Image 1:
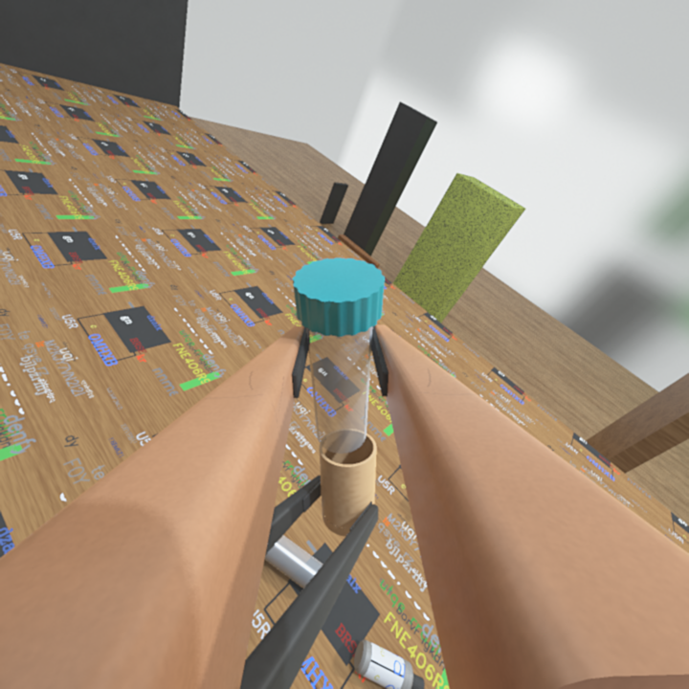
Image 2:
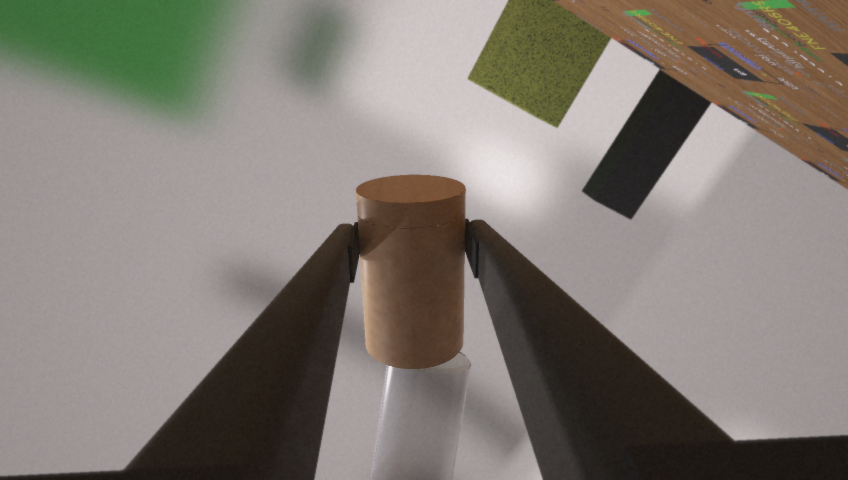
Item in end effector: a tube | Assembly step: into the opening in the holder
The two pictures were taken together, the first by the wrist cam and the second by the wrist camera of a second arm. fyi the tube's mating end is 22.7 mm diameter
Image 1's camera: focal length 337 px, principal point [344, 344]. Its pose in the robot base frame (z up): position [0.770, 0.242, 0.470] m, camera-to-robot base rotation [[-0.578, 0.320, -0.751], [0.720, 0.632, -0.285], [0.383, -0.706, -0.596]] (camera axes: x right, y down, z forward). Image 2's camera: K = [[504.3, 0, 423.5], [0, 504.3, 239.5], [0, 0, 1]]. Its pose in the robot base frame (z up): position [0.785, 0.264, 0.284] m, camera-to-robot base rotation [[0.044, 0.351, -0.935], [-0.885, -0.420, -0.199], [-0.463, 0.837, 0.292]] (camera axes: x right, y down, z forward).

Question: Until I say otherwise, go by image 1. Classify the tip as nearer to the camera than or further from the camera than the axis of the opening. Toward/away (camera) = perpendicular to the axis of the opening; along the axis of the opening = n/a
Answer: further

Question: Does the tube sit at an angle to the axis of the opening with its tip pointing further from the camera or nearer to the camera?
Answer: further

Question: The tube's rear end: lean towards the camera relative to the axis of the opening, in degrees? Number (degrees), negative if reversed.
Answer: 17
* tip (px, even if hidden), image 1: [341, 432]
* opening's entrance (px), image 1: [347, 446]
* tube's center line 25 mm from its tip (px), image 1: [340, 396]
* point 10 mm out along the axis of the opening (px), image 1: [347, 428]
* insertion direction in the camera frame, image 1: [0.01, 0.92, 0.39]
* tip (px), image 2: [430, 353]
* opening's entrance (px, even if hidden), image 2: [414, 340]
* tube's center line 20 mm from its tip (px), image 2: [419, 423]
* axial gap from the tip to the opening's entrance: 5.0 mm
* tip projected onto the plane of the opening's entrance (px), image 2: [430, 337]
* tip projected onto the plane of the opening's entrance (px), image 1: [341, 441]
